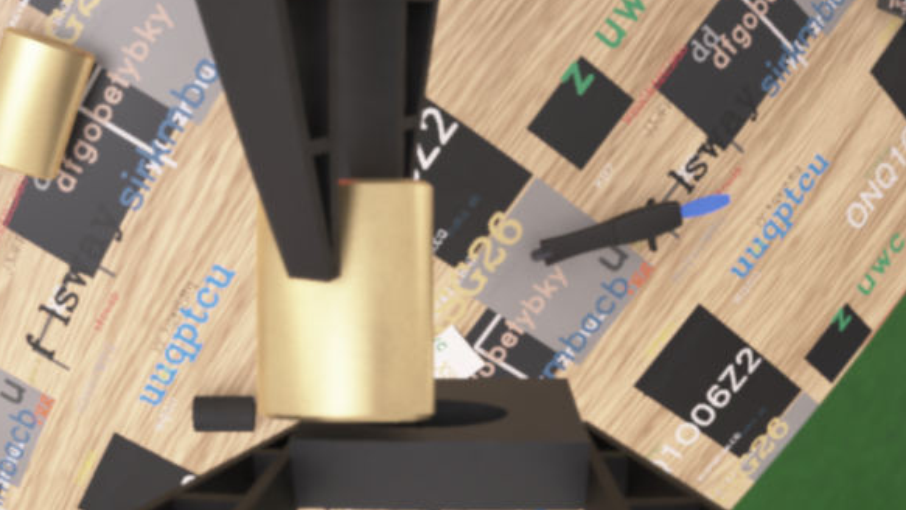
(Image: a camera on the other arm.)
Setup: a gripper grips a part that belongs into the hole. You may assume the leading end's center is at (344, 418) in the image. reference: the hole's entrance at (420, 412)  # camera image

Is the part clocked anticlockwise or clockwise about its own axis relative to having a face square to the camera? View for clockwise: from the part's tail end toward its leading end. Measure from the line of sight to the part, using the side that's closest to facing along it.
clockwise

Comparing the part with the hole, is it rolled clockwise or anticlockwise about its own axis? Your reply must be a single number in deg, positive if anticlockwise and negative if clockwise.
-7

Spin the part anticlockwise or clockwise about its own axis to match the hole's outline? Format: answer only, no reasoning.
anticlockwise

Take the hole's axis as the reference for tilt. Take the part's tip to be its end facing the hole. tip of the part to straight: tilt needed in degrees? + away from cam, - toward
+17°

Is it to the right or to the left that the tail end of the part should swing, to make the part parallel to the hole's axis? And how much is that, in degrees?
1 degree left

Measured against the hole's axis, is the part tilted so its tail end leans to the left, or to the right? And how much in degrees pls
1 degree right

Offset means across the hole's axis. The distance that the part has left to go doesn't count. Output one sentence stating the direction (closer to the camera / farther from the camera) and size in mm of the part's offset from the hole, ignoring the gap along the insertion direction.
The part is 8.3 mm closer to the camera.

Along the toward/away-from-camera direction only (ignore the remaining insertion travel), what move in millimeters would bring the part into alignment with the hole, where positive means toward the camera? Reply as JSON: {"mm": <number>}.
{"mm": -8.3}

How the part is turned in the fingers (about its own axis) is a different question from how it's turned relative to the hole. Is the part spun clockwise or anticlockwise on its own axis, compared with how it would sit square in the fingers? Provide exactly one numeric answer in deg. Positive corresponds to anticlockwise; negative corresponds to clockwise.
19
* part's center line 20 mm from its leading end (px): (342, 319)
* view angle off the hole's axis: 68 degrees
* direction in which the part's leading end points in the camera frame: [0.01, 1.00, 0.02]
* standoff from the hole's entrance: 3.0 mm
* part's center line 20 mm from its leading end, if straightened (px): (338, 323)
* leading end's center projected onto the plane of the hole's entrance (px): (345, 431)
